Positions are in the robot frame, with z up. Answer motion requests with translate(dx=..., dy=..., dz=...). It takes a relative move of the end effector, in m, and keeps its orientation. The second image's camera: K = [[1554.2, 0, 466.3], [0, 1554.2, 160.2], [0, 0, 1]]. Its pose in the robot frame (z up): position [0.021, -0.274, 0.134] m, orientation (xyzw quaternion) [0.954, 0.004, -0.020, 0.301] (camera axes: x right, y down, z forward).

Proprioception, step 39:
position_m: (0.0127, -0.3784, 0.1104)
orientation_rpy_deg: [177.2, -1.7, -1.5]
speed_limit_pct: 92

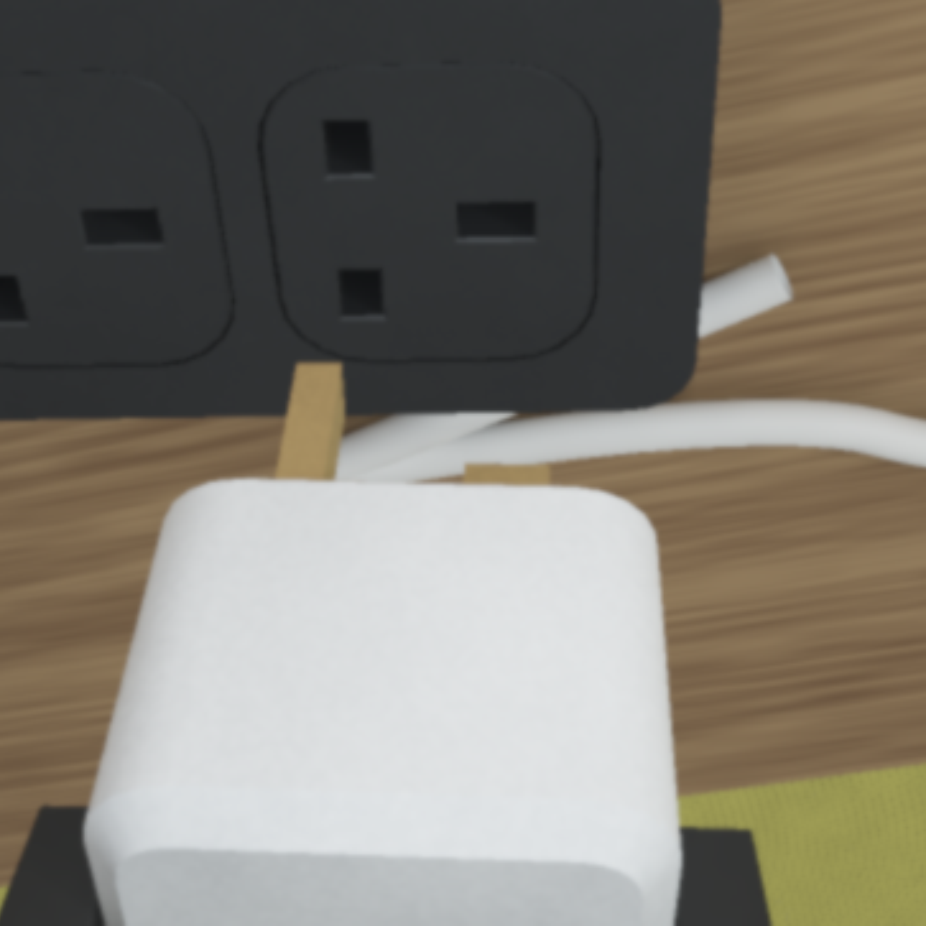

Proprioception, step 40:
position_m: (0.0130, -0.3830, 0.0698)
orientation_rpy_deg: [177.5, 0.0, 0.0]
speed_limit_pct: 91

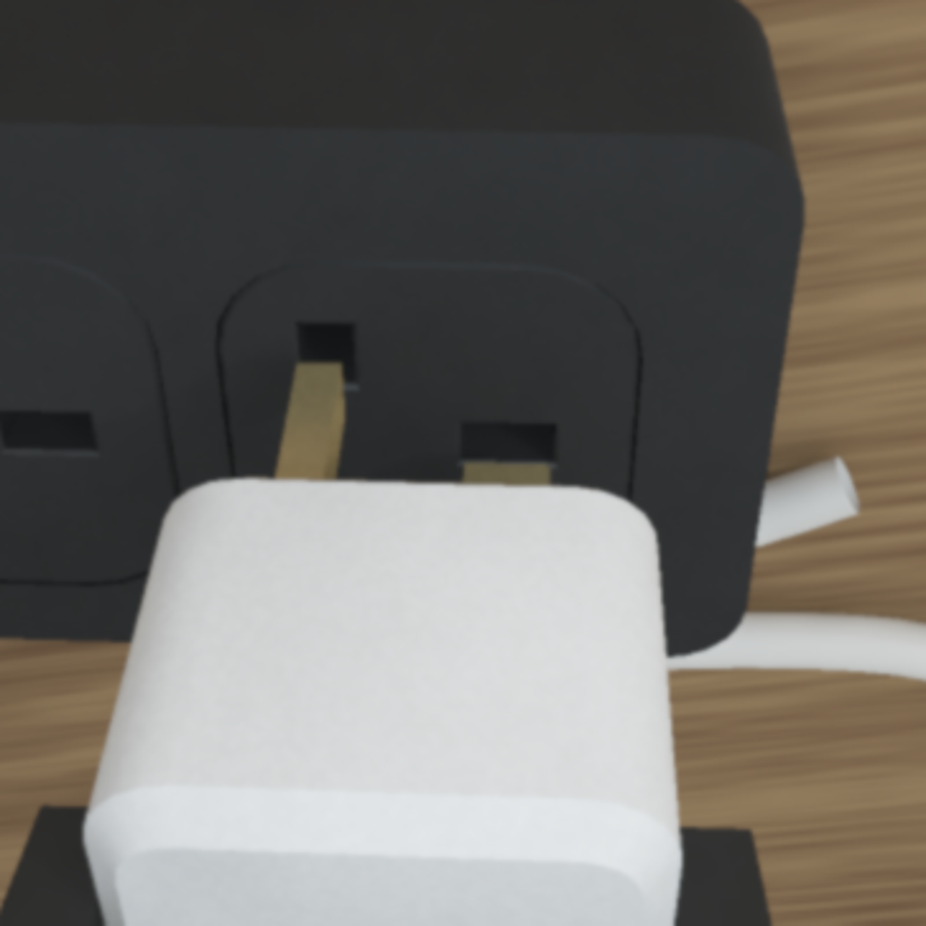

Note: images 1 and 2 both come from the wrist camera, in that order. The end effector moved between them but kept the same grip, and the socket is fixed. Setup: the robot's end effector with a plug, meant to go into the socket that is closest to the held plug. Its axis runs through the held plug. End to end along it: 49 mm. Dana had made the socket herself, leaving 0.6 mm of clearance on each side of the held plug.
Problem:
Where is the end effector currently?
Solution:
(0.0130, -0.3830, 0.0698)
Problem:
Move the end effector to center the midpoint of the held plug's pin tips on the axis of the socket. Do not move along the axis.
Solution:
translate(dx=0.0000, dy=0.0002, dz=0.0000)
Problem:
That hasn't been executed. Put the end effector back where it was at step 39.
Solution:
translate(dx=-0.0003, dy=0.0046, dz=0.0406)
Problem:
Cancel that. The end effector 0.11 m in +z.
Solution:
translate(dx=0.0000, dy=0.0000, dz=0.1100)
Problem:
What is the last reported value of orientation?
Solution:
[177.5, 0.0, 0.0]
